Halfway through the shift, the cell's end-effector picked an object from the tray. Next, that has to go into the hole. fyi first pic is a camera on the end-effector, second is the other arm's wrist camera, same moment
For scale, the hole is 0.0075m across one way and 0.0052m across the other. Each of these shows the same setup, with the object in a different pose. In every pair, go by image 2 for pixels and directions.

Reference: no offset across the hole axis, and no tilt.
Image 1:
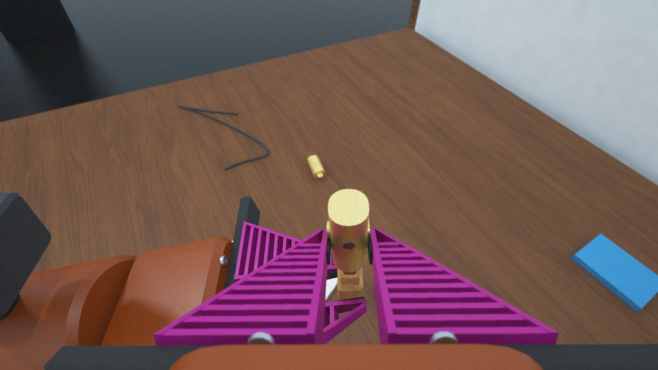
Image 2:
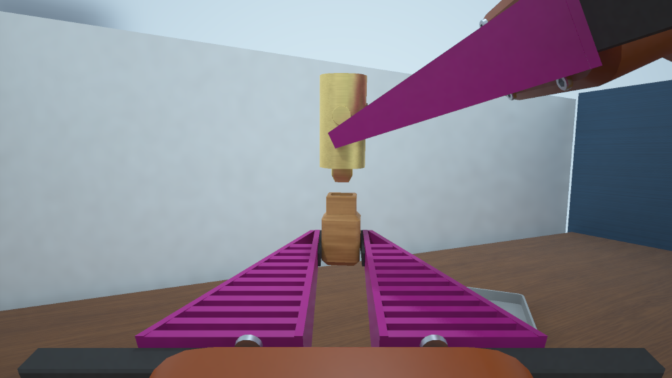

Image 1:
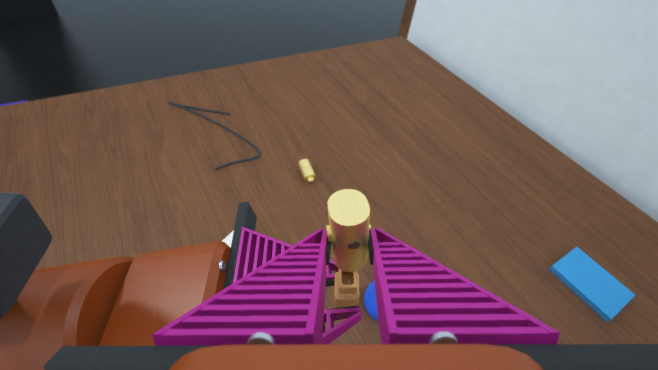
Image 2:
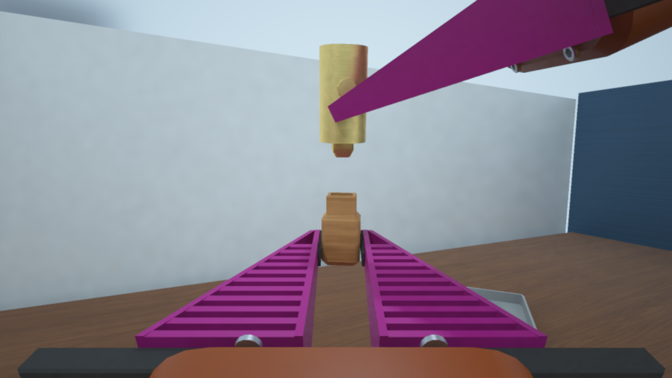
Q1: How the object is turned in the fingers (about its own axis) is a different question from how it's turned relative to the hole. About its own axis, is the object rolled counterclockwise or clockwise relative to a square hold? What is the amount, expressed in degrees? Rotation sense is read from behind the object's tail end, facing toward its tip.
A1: 12° counterclockwise
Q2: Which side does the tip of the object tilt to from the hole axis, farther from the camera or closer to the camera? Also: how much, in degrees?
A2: 4° farther
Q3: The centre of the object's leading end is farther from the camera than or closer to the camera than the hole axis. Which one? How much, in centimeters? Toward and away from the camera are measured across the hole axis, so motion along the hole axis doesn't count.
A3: 0.02 cm farther
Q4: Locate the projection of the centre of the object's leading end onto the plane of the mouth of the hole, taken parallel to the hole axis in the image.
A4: x=341, y=194
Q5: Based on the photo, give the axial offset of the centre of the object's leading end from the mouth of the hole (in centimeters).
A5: 1.27
